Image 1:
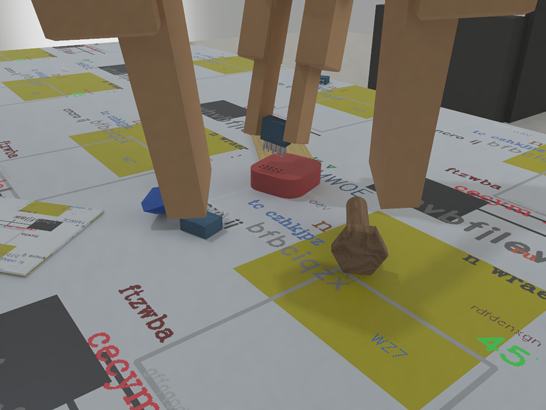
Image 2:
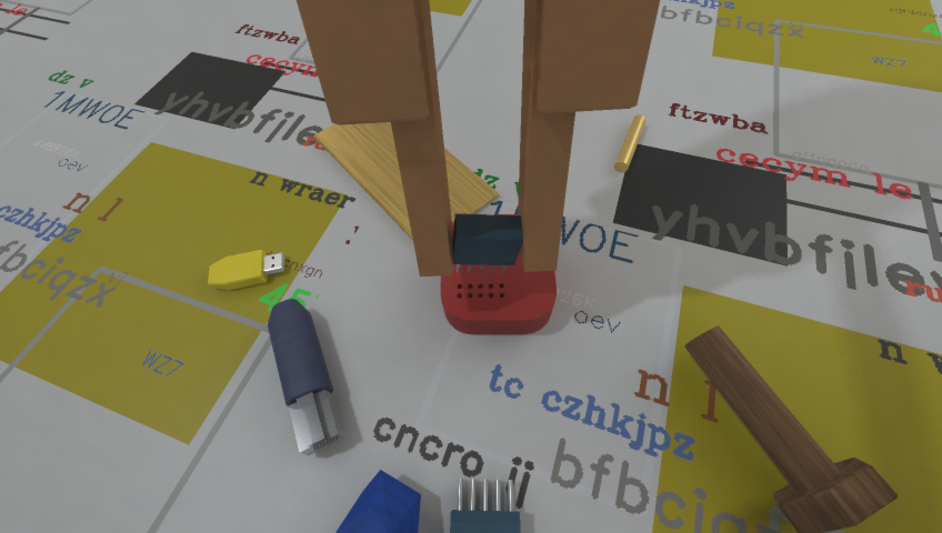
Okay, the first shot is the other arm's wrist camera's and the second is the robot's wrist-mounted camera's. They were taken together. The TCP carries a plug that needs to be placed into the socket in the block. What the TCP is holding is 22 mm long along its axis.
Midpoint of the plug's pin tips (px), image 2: [480, 266]
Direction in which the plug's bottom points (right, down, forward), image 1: [-0.12, 0.85, 0.51]
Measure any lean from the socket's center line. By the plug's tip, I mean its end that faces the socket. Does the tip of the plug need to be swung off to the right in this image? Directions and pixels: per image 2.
Yes.
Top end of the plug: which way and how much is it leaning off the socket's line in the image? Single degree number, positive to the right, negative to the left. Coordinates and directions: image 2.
7.6°
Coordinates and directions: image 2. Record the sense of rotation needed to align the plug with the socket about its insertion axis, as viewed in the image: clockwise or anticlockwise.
clockwise
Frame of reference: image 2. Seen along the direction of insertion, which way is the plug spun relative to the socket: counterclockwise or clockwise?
It's spun counterclockwise.
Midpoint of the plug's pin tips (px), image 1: [273, 152]
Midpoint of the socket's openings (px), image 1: [270, 168]
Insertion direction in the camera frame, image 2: [0.04, 0.50, 0.86]
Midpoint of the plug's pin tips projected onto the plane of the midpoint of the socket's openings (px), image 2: [481, 280]
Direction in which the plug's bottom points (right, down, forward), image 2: [-0.09, 0.49, 0.87]
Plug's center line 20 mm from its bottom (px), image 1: [277, 123]
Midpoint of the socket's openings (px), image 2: [480, 290]
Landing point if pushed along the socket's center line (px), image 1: [273, 166]
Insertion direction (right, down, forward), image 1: [-0.02, 0.90, 0.44]
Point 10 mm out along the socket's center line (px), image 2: [479, 276]
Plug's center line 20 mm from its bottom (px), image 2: [488, 230]
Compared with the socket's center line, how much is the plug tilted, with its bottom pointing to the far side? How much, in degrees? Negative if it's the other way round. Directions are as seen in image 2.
0.9
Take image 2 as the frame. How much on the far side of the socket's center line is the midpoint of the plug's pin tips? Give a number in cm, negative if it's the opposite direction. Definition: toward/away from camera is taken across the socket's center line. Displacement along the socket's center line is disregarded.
0.4
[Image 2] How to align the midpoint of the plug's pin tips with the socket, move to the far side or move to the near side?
Near side
